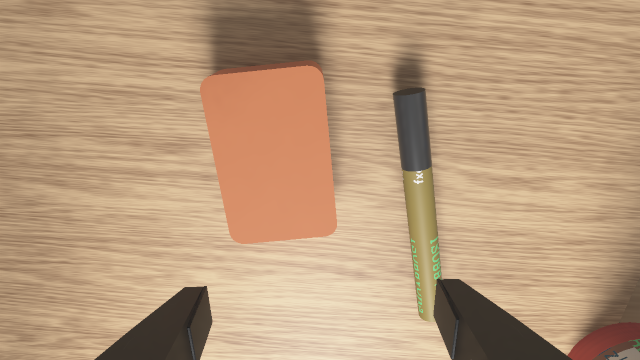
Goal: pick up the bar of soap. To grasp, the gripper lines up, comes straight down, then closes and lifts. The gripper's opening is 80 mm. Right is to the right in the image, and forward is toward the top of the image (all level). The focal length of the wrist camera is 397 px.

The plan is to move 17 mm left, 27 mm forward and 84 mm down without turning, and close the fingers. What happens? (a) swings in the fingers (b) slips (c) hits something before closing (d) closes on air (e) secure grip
e
